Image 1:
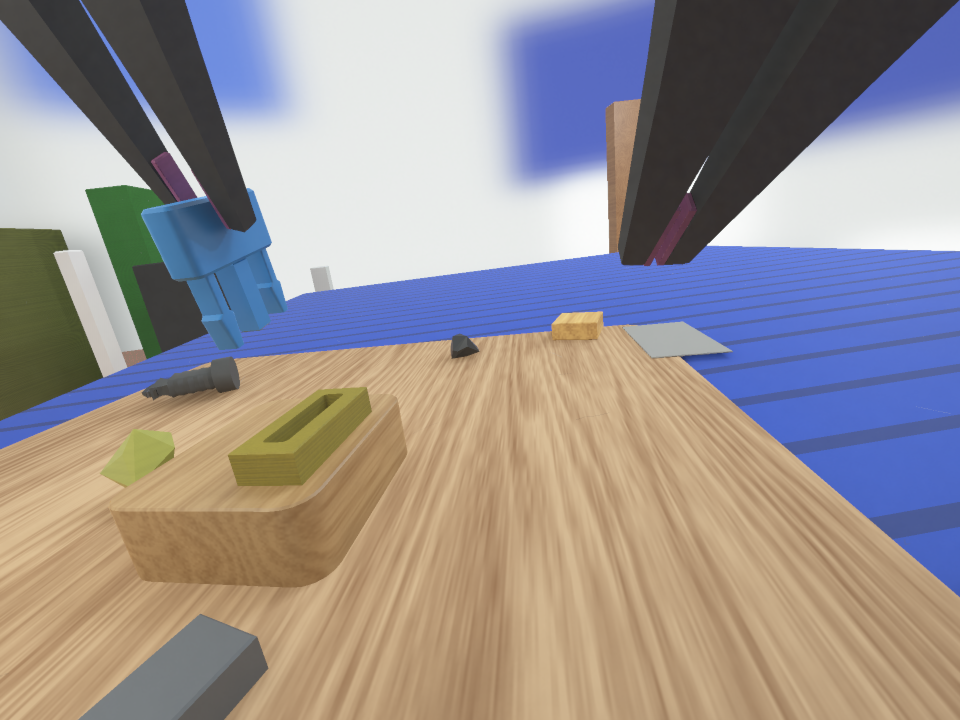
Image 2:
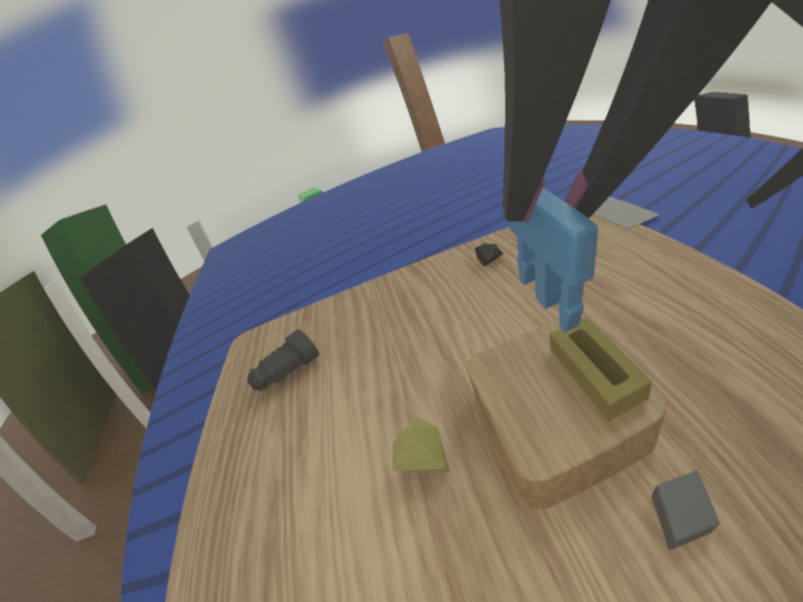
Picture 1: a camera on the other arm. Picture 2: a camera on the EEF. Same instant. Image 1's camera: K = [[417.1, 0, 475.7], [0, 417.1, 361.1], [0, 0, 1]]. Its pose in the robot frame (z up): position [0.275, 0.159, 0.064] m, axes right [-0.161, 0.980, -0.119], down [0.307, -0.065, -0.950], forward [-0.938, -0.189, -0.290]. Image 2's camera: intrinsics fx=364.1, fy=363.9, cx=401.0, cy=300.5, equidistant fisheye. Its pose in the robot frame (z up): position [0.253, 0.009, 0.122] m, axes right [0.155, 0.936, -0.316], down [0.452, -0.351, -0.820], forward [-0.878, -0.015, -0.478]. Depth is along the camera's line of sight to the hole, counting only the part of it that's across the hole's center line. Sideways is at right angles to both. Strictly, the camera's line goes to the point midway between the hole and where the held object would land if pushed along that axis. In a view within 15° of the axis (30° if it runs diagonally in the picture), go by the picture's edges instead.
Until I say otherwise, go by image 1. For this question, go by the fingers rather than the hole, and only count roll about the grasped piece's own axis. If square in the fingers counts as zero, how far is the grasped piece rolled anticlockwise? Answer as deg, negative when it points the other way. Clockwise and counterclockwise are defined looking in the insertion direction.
15
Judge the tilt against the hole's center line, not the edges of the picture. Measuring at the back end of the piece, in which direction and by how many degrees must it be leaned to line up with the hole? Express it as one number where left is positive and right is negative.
-6°
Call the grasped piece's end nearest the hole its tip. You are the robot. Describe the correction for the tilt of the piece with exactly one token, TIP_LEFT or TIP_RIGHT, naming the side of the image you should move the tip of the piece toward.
TIP_LEFT
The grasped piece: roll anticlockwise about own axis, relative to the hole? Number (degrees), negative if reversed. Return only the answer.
3
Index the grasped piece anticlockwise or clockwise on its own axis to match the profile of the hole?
clockwise
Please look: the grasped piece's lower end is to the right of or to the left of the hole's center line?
left
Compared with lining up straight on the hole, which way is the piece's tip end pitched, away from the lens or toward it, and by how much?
Away from the lens, 10°
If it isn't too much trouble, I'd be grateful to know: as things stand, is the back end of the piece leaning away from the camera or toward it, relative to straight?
Toward
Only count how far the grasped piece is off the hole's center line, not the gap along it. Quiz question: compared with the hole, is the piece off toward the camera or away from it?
Away from it
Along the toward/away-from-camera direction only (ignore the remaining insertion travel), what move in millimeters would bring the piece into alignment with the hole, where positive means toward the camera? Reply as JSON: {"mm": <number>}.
{"mm": 17.2}
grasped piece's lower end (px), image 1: (256, 327)
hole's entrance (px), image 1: (307, 415)
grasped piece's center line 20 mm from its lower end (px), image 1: (233, 271)
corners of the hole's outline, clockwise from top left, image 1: (260, 442), (324, 394), (344, 393), (286, 442)
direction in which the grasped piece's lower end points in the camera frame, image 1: [0.12, 0.87, 0.48]
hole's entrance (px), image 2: (597, 354)
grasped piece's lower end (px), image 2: (548, 301)
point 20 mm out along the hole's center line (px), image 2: (597, 316)
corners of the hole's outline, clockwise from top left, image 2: (566, 335), (582, 328), (631, 377), (614, 387)
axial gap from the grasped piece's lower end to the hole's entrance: 0.0299 m
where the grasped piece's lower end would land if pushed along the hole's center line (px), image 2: (553, 358)
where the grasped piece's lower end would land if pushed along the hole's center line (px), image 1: (278, 406)
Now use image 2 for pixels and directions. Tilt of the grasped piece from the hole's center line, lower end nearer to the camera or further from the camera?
further
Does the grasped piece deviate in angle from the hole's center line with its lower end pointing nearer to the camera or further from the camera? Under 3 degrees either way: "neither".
further
